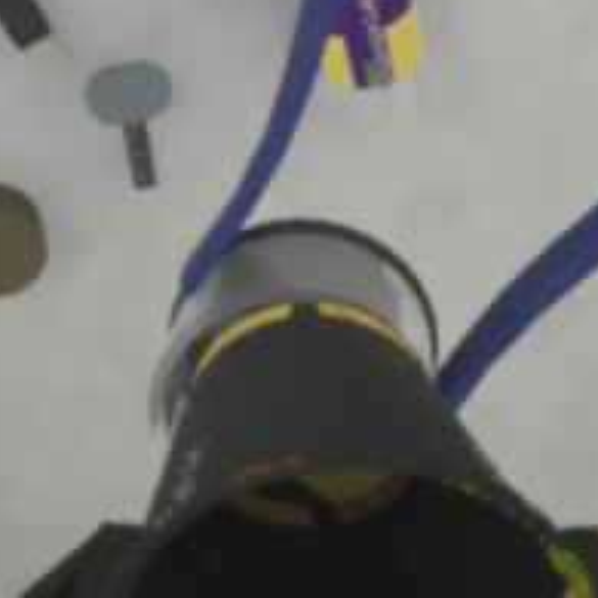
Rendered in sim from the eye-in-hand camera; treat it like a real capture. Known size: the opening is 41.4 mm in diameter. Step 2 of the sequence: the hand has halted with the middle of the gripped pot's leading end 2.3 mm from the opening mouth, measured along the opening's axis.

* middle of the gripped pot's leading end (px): (308, 409)
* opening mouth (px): (292, 419)
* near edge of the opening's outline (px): (307, 303)
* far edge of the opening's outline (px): (278, 523)
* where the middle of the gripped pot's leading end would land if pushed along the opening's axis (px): (309, 402)

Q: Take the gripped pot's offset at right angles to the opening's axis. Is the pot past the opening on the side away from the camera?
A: No

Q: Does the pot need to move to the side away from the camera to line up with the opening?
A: Yes

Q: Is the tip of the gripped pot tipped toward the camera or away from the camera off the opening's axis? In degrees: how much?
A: away, 1°

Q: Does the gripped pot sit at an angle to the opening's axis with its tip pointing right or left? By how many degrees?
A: left, 7°

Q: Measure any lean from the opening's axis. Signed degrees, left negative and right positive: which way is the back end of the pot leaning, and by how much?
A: +7°
